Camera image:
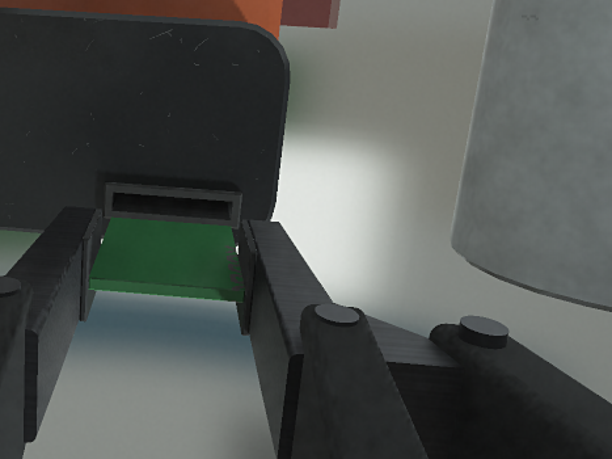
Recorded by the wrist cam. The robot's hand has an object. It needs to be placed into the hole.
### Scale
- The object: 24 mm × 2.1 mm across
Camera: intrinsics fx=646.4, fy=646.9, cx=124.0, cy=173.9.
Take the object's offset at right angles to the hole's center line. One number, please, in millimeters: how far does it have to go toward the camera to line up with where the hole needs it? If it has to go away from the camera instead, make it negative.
+0.9 mm
